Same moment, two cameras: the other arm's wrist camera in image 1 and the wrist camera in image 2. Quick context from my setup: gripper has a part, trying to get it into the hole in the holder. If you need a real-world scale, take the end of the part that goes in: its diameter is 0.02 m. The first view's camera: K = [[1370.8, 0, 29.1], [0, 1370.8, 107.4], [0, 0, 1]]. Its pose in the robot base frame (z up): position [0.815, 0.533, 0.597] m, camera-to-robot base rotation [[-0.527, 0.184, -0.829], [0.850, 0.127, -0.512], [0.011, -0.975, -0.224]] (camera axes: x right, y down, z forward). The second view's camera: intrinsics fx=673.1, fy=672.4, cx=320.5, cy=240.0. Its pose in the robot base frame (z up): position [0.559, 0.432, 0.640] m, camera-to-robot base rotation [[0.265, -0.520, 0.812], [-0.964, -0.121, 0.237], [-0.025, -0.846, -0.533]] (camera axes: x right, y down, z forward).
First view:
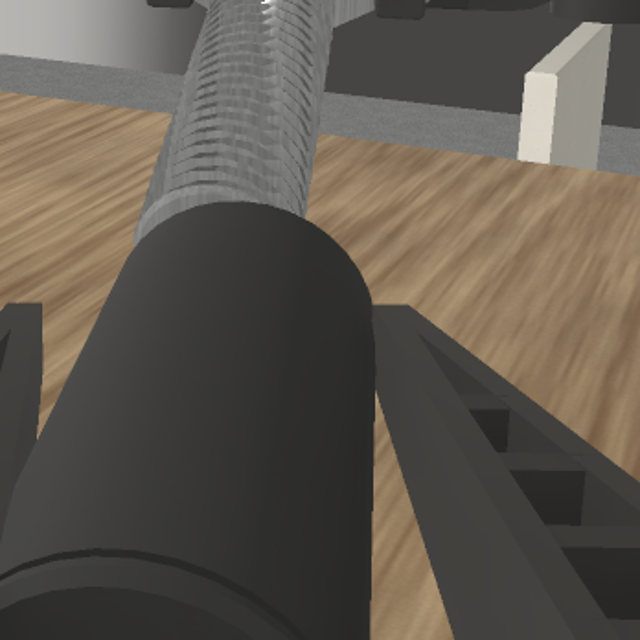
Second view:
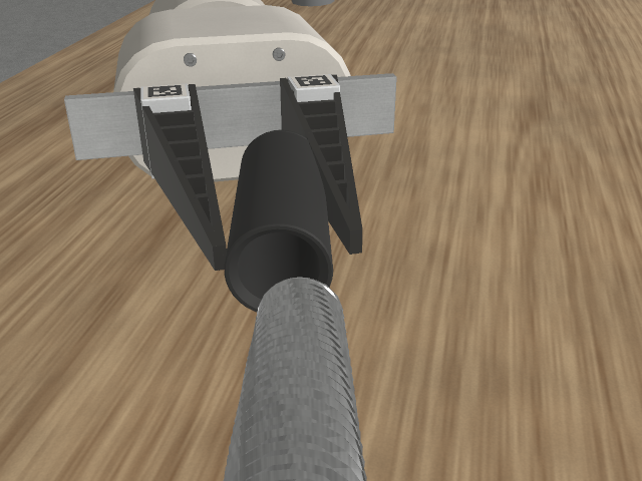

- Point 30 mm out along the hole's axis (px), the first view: x=265, y=226
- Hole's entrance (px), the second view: x=278, y=272
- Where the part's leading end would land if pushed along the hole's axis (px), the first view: x=192, y=321
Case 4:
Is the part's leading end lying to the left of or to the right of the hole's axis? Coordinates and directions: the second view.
Right
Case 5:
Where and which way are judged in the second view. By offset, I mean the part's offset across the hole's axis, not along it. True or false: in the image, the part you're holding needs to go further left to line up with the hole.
True
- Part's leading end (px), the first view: x=213, y=258
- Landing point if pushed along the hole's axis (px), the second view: x=299, y=273
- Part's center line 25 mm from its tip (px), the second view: x=298, y=365
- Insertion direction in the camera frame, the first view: [-0.24, 0.26, -0.93]
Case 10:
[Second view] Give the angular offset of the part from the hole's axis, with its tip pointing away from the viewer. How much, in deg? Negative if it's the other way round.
14
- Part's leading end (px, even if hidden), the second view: x=300, y=316
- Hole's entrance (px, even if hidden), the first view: x=241, y=323
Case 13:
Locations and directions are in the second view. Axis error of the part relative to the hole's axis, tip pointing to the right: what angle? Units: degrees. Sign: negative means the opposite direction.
1
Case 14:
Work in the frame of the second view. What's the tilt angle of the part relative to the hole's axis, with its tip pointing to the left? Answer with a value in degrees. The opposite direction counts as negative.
-1
